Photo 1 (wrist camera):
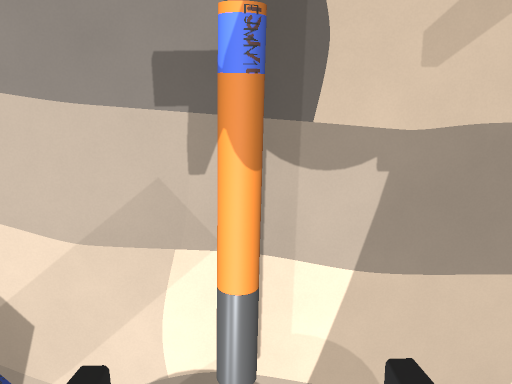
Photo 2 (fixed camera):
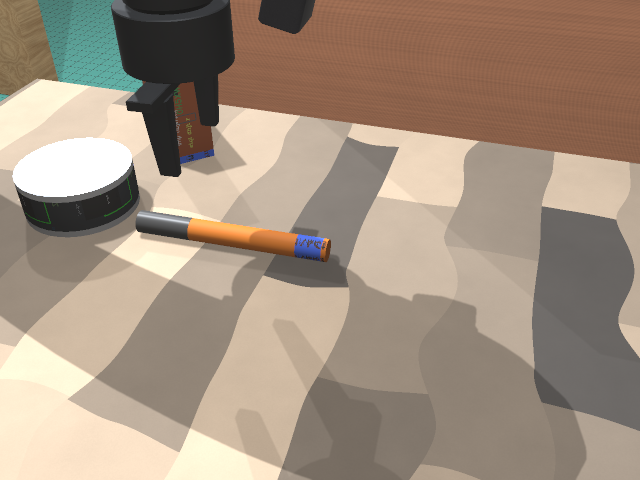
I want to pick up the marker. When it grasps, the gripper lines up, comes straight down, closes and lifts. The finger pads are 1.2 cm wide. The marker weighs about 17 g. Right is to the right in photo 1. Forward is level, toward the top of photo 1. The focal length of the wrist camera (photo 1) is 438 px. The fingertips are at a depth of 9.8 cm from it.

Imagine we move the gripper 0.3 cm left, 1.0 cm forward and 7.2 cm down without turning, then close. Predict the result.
It's held firmly, and lifts cleanly.
